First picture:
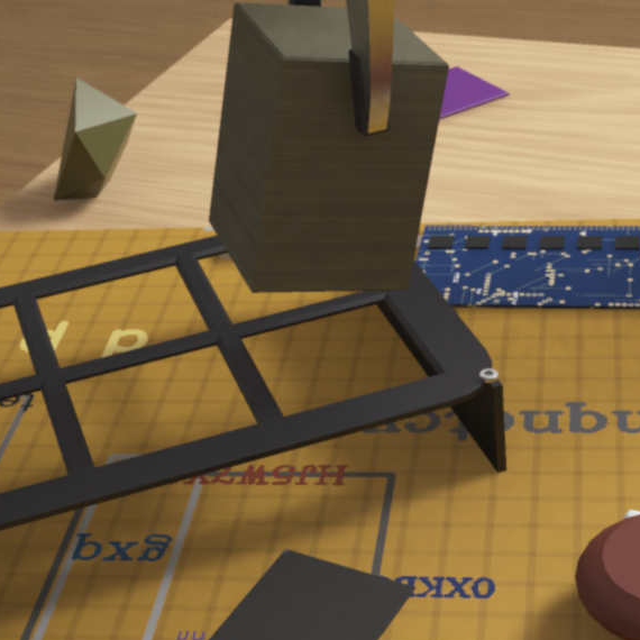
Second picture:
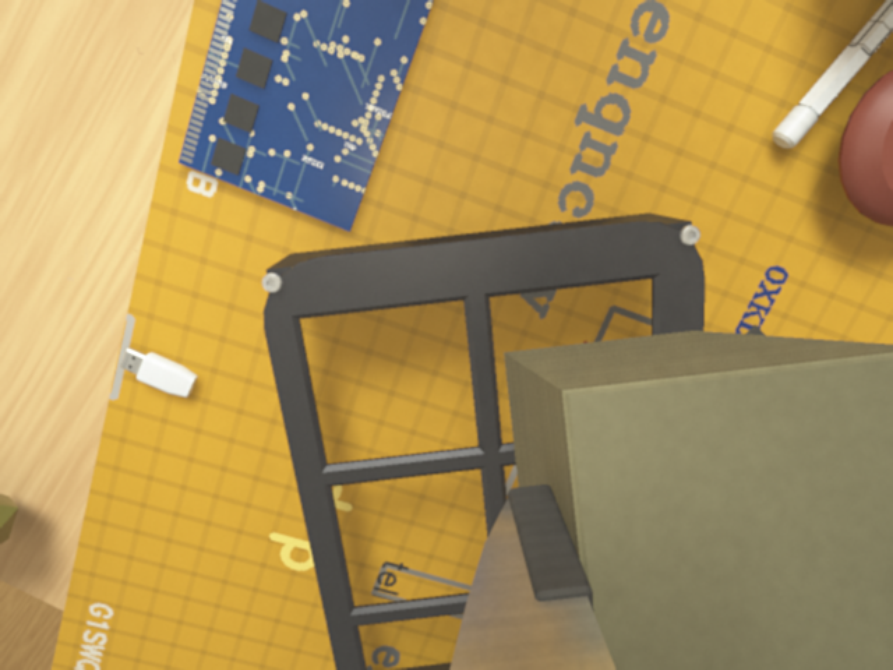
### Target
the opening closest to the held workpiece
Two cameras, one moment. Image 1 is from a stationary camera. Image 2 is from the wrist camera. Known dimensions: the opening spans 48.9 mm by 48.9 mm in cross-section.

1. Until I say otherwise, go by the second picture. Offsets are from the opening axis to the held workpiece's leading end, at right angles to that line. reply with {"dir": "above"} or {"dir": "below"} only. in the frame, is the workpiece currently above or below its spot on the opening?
{"dir": "below"}
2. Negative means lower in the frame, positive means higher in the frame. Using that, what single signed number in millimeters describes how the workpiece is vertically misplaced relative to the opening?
-5.8 mm
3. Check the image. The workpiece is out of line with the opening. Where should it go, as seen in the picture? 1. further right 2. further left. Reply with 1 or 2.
1
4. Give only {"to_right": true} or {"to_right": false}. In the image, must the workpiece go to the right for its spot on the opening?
{"to_right": true}
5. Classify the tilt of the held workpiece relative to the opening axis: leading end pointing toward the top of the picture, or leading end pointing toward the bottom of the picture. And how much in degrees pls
down, 15°
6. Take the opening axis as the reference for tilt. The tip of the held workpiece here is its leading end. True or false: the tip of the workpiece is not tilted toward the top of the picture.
True
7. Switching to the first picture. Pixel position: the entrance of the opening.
(336, 351)
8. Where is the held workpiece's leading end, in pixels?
(305, 256)
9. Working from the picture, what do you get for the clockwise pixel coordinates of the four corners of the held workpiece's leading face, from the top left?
(211, 224), (353, 223), (404, 290), (252, 292)
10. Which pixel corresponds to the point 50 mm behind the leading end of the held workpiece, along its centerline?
(329, 96)
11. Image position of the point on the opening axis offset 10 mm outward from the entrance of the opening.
(333, 324)
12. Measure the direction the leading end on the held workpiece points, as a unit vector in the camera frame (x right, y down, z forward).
[-0.14, 0.88, 0.45]
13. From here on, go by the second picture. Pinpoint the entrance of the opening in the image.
(576, 366)
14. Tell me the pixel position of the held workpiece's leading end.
(608, 435)
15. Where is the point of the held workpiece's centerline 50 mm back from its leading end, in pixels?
(700, 504)
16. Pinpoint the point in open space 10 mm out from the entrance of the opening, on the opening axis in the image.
(585, 378)
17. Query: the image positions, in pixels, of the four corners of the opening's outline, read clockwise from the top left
(490, 298), (655, 279), (654, 429), (503, 446)
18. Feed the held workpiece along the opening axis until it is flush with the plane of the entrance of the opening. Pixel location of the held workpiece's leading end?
(572, 384)
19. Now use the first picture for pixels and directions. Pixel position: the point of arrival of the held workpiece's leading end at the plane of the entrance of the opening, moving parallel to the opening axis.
(317, 354)
